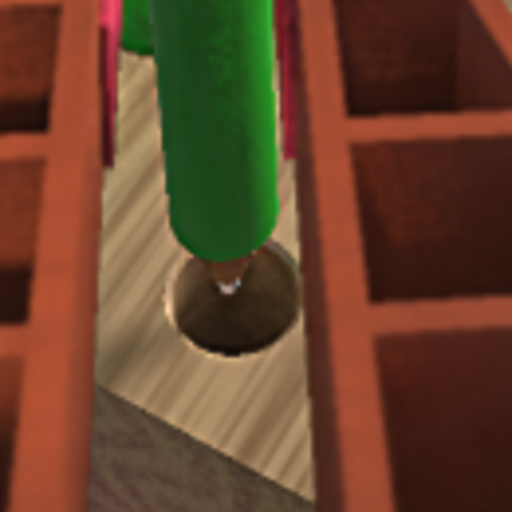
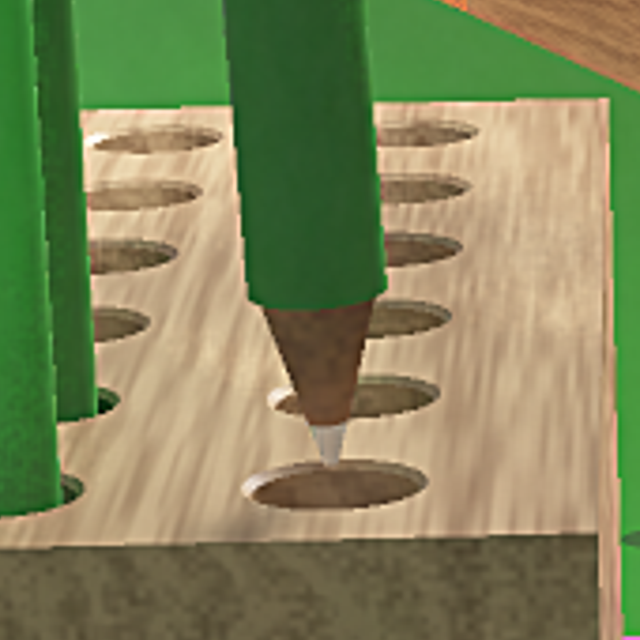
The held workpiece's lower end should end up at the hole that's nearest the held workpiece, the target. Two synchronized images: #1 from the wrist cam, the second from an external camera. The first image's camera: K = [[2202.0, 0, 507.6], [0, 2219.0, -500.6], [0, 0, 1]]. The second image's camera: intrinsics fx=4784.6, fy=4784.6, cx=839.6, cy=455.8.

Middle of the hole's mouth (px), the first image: (235, 293)
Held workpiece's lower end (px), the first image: (229, 289)
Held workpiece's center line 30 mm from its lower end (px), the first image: (215, 77)
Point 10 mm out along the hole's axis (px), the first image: (235, 228)
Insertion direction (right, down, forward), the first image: [-0.08, 0.78, 0.63]
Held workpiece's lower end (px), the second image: (331, 463)
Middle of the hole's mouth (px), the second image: (335, 484)
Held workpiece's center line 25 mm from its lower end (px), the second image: (301, 92)
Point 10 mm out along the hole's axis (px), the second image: (328, 338)
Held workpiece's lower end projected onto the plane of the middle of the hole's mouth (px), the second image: (332, 487)
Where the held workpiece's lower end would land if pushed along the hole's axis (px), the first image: (229, 300)
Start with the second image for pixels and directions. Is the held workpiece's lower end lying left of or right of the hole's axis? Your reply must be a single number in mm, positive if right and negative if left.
-0.2
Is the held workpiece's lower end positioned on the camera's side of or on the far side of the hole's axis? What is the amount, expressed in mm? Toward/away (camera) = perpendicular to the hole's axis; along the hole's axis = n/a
Camera's side, 0.8 mm
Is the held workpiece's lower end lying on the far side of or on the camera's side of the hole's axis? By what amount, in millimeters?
Camera's side, 0.8 mm
